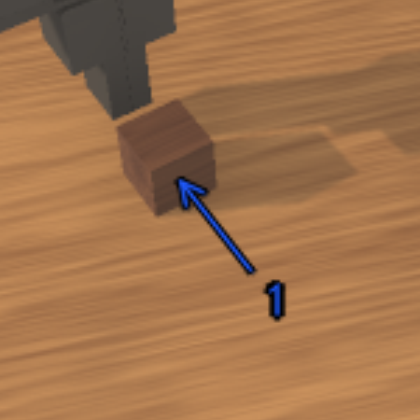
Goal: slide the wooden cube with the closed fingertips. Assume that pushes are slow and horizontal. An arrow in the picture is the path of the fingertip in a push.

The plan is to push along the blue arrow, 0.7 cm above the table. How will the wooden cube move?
It slides along with almost no turn.
